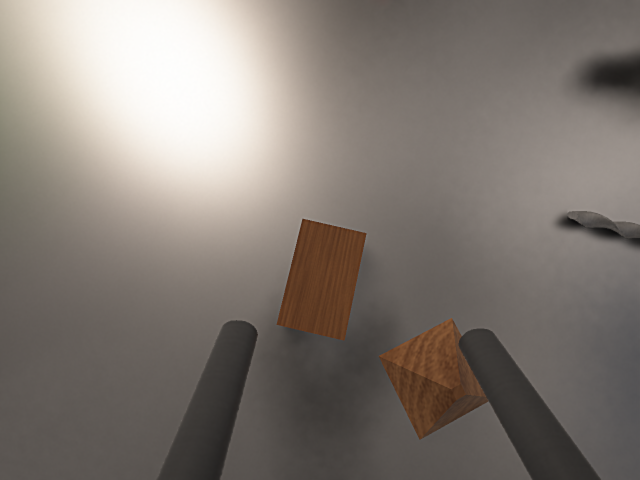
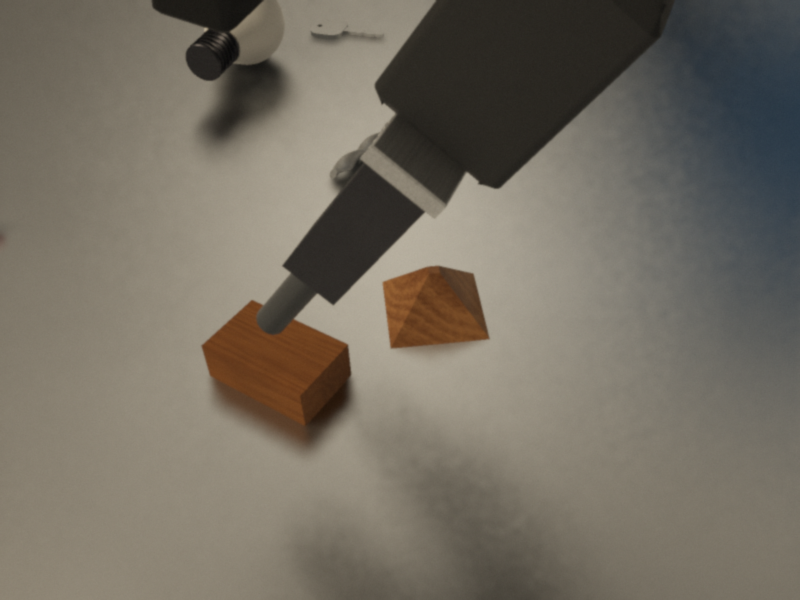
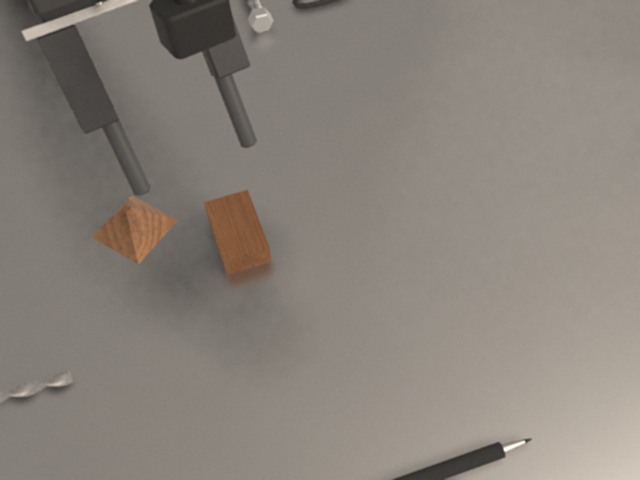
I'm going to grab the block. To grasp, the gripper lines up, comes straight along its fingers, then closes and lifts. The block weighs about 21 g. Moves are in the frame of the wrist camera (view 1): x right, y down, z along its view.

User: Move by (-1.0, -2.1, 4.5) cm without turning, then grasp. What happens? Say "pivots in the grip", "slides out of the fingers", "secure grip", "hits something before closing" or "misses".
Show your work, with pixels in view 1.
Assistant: Open fingertips: (257, 258) and (394, 263)
Their height above the table: 2.5 cm
Way in: clear.
Between the pads: nothing. They close 0.3 cm short of it.
Answer: misses

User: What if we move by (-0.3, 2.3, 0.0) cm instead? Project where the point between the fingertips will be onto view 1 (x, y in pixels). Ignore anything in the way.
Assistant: (348, 403)

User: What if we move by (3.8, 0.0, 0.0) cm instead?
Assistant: (473, 333)

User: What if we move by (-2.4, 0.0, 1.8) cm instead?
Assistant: (290, 319)

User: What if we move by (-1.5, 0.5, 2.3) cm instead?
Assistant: (313, 329)

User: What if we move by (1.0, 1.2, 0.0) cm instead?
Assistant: (389, 371)

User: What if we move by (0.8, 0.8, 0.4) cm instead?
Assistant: (381, 355)

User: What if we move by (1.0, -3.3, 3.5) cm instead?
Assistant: (371, 235)
